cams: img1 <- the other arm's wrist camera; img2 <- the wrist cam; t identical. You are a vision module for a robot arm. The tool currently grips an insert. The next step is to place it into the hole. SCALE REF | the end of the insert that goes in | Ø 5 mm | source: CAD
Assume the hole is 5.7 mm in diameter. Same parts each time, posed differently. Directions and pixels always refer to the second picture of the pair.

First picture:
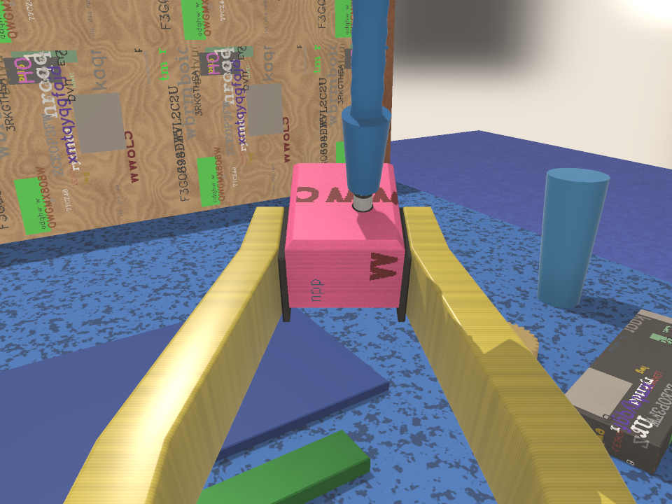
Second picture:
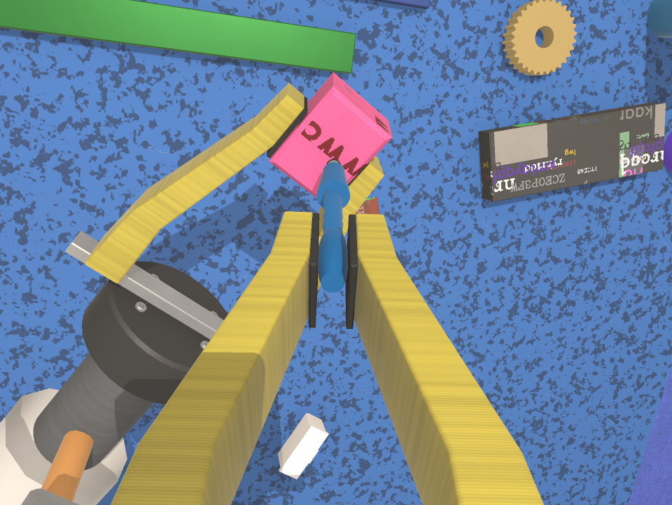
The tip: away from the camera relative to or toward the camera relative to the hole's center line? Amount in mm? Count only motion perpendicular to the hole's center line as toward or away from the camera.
0.0 mm
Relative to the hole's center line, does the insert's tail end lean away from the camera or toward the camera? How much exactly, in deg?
0°
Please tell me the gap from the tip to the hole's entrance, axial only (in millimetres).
0.2 mm

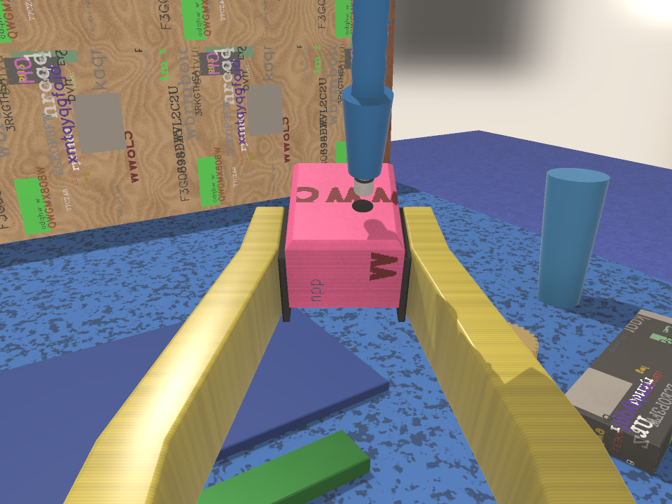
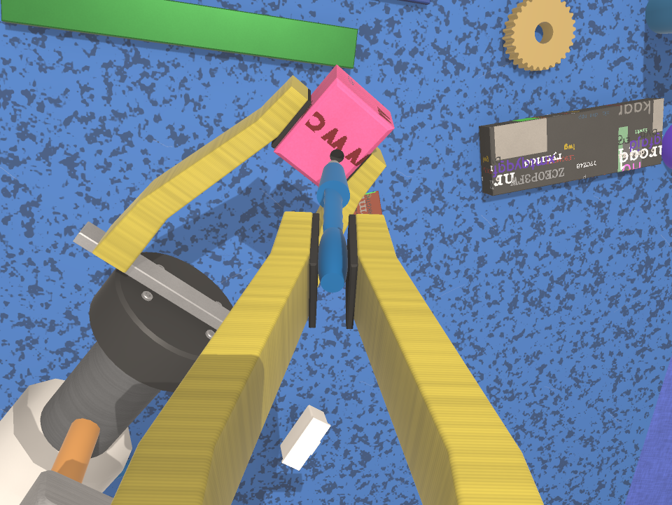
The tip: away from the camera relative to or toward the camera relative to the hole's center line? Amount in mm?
Away, 1.5 mm
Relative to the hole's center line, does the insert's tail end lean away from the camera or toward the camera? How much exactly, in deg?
0°
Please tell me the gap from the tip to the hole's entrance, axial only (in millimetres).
6.2 mm

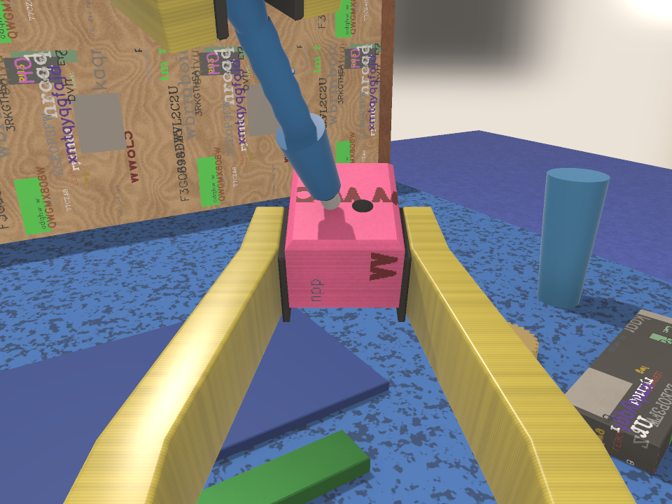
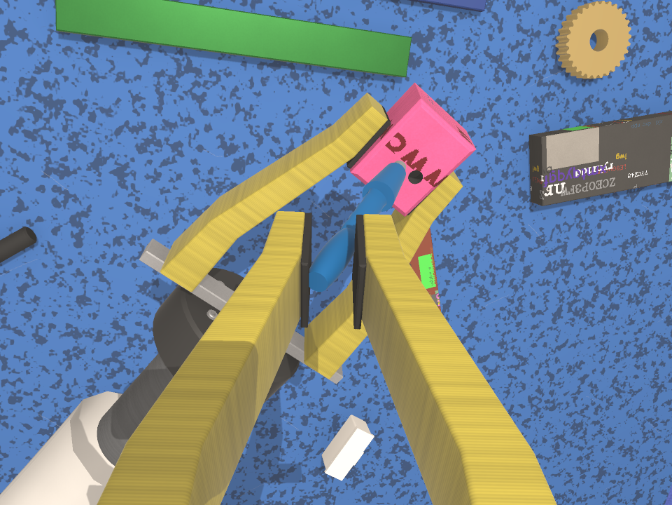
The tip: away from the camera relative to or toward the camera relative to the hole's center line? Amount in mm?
Toward, 6.6 mm
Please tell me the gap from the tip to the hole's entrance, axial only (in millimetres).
1.4 mm
